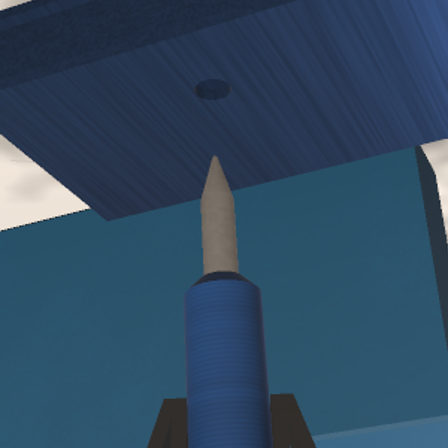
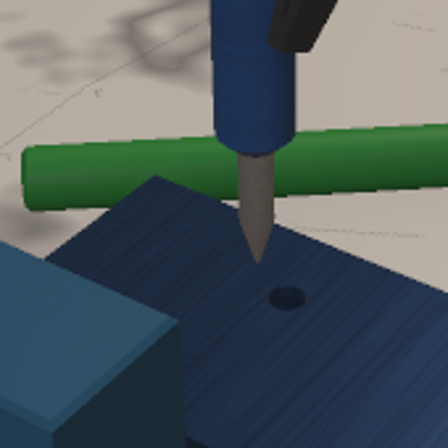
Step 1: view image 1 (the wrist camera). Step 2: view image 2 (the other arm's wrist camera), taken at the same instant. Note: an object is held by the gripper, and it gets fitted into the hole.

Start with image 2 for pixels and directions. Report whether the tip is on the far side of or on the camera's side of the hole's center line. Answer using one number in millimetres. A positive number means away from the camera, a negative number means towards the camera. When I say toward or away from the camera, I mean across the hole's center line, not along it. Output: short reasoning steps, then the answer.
Image 2: tip at (257, 260), hole at (287, 298)
Image 1: tip at (214, 157), hole at (212, 89)
Let g be the gap along the axis, d the offset away from image 2's camera, and s the offset to the right in image 2
s ≈ -3.6 mm
In image 2 it looks 4.6 mm out along the axis: 0.77 g + 0.63 d + 0.01 s = 4.6
In image 1 it looks 8.8 mm out along the axis: 0.82 g - 0.3 d - 0.48 s = 8.8
Solving: g = 7.8 mm, d = -2.2 mm
Answer: -2.2

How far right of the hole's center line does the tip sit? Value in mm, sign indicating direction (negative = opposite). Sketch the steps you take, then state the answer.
Tip at (257, 260), hole at (287, 298)
Gap along the axis ≈ 7.8 mm
Pushed straight in, it lands at (258, 309)
Its miss has a component of 29.0 px left
Scale that way ≈ 8.04 px/mm
Offset = 29.0 / 8.04 = 3.6 mm
Answer: -3.6
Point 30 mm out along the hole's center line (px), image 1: (220, 305)
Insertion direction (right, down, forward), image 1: [-0.04, -0.84, 0.54]
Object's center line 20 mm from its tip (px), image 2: (255, 123)
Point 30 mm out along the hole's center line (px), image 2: (287, 93)
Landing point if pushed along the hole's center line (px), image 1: (213, 107)
